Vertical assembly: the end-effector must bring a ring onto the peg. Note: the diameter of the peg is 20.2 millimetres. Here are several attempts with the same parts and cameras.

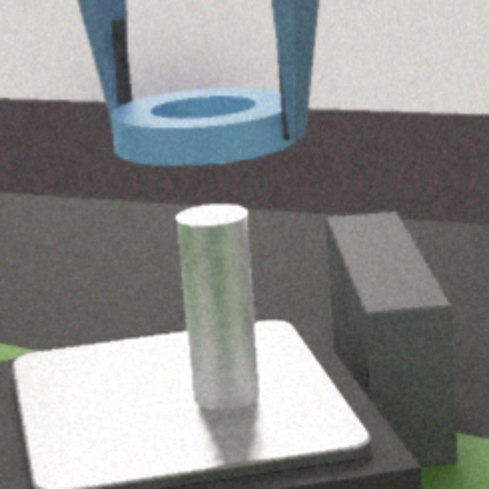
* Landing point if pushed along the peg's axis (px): (211, 215)

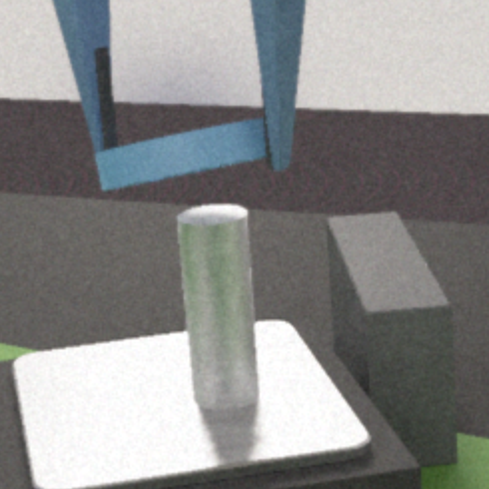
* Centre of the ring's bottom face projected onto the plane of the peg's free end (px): (196, 220)

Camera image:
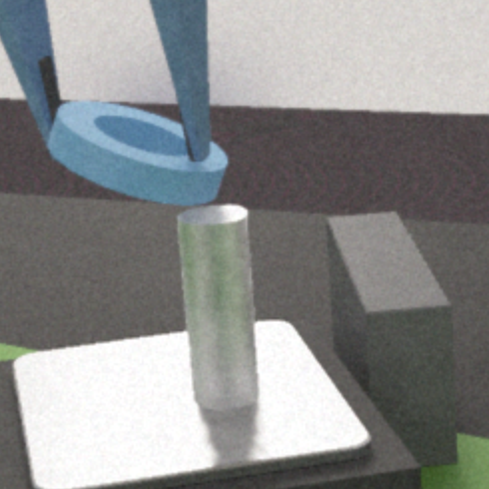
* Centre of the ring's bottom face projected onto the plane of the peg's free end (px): (136, 205)

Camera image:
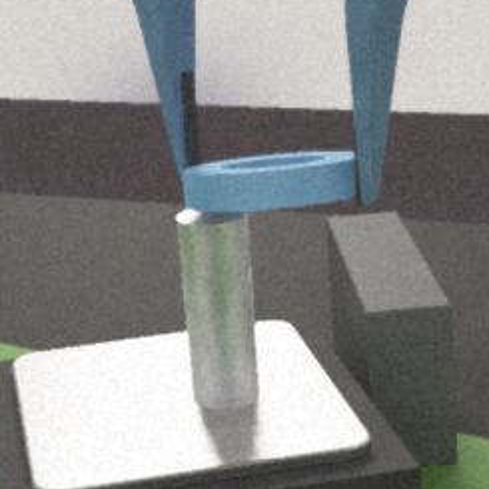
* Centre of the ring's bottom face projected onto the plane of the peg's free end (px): (277, 213)

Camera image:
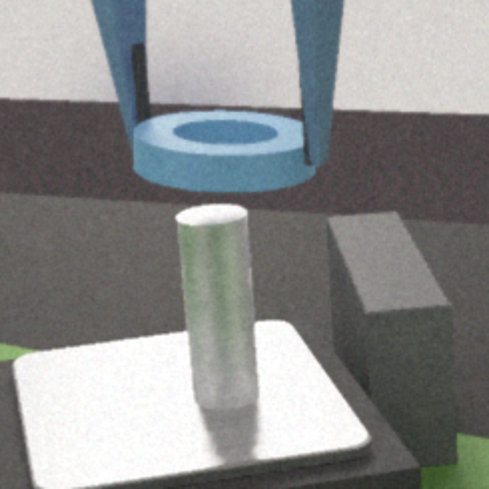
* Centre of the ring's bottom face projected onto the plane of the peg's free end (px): (228, 214)

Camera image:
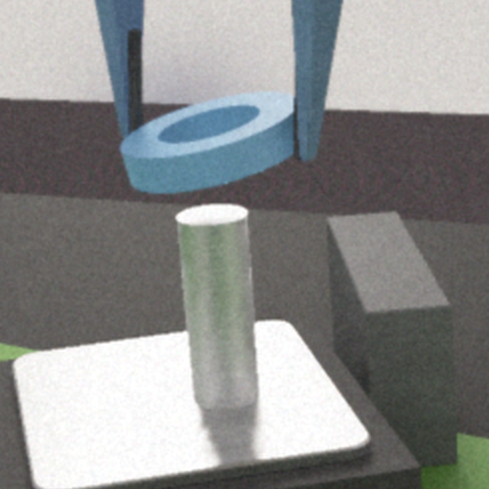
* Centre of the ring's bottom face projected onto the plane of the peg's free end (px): (222, 213)

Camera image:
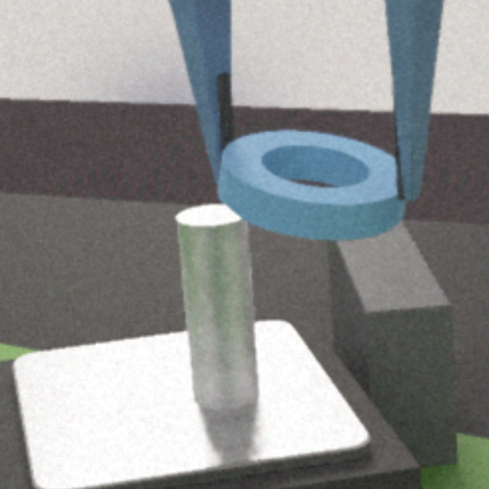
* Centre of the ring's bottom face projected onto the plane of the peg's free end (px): (312, 222)

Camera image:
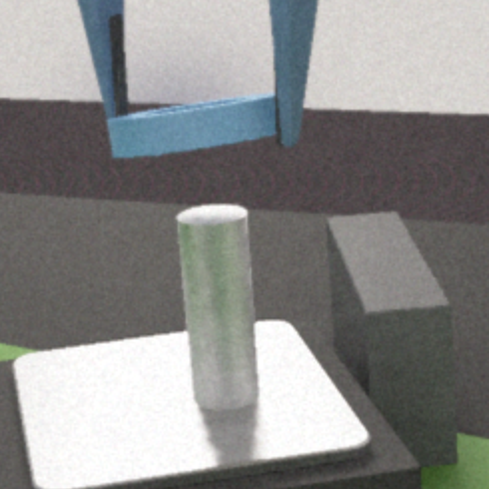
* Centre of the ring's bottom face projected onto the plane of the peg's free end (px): (207, 209)
